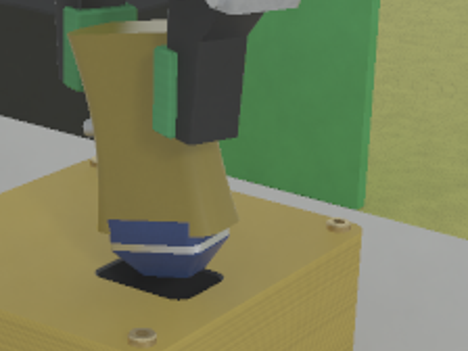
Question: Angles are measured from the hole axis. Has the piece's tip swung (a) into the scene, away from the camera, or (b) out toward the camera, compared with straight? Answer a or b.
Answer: b

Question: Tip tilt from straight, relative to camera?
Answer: 5.9° toward the camera.

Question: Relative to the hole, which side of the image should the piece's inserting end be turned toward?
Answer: Left

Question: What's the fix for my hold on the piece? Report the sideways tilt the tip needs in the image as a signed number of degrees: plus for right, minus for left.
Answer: -9.1°

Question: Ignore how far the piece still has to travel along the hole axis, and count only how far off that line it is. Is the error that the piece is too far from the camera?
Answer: No

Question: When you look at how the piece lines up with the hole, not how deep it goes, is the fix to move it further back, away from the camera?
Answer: Yes

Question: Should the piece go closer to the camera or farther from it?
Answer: Farther

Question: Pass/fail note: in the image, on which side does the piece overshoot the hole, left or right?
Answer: Right

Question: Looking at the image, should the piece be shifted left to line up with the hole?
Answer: Yes

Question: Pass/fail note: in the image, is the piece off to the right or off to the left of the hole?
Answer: Off to the right
